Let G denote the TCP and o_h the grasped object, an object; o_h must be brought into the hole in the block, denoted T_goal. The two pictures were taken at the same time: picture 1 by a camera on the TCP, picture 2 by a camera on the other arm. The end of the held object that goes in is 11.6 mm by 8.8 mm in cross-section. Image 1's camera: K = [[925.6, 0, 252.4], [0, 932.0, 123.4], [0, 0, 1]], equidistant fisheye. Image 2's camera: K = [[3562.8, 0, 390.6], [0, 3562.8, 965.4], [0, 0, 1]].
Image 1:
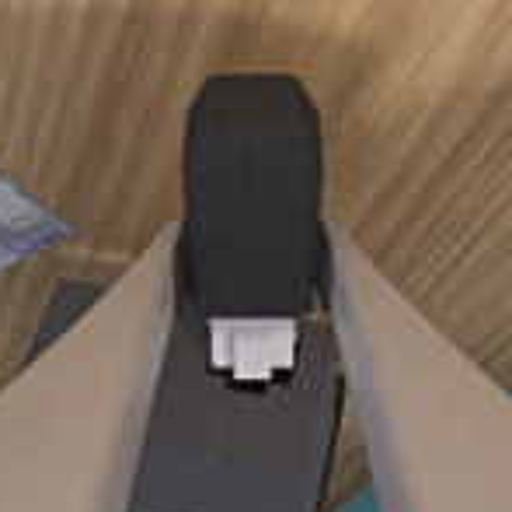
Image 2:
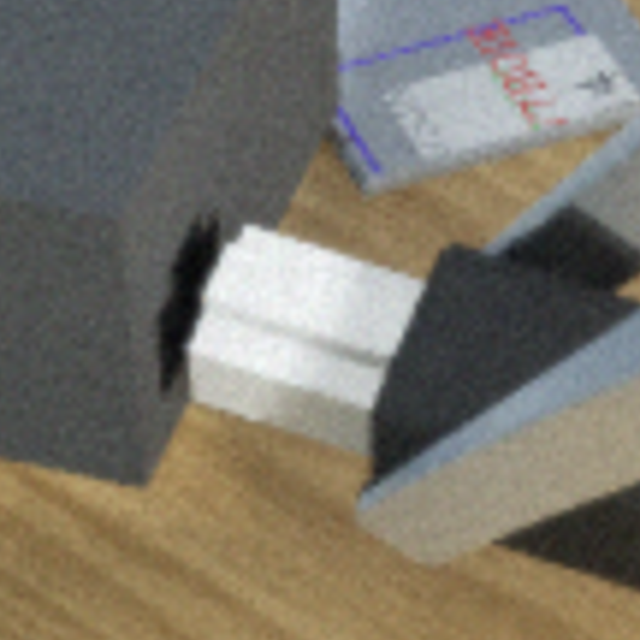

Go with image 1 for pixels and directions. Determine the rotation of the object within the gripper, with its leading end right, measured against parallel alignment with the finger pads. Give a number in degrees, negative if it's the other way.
0
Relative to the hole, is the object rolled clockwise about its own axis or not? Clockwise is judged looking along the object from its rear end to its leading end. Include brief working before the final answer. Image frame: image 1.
Across its leading end, its midline runs from (214, 349) to (291, 349)
Matched to the hole, that would run from (215, 342) to (290, 356)
So it's rolled about 13° counterclockwise
=> no
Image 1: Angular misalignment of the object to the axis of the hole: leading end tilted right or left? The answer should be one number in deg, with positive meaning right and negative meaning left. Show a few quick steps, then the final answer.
Leading end at (252, 349)
30 mm back along its center line: (252, 202)
If it were straight, that would be at (238, 218)
The difference has a component of 16.4 px right
At about 7.9 px/mm, that's 16.4 / 7.9 = 2.1 mm
Its rear end leans asin(2.1 / 30) = 4° that way, so its leading end points left
=> -4
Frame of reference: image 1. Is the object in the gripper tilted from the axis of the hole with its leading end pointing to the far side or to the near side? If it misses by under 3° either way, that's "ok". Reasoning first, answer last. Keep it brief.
Leading end at (252, 349)
30 mm back along its center line: (252, 202)
If it were straight, that would be at (238, 218)
The difference has a component of 15.7 px to the far side
At about 5.93 px/mm, that's 15.7 / 5.93 = 2.6 mm
Its rear end leans asin(2.6 / 30) = 5° that way, so its leading end points to the near side
=> near side
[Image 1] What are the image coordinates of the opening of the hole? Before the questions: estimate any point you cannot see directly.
(253, 358)
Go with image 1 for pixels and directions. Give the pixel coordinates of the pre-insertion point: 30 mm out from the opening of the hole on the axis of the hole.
(239, 230)
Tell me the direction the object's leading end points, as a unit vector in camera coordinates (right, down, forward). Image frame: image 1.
[0.00, 0.79, 0.61]
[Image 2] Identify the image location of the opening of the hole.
(189, 304)
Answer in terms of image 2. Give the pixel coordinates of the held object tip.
(217, 311)
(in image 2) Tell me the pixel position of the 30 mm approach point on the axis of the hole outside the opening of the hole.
(578, 385)
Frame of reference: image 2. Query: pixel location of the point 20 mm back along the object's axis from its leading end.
(470, 393)
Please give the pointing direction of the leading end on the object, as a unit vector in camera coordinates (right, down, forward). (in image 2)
[-0.94, -0.32, 0.13]
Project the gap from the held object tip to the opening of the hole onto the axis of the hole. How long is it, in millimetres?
2.2 mm
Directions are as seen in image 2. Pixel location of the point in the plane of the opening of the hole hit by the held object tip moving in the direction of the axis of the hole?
(189, 306)
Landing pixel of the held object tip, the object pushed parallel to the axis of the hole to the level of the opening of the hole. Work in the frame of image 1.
(253, 357)
